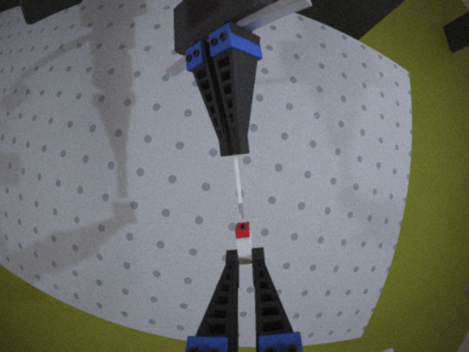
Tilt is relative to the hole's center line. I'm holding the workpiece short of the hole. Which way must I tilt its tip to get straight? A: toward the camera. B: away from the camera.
B

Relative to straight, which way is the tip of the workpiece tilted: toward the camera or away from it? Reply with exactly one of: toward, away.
toward

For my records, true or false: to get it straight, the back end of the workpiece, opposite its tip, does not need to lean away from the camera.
True
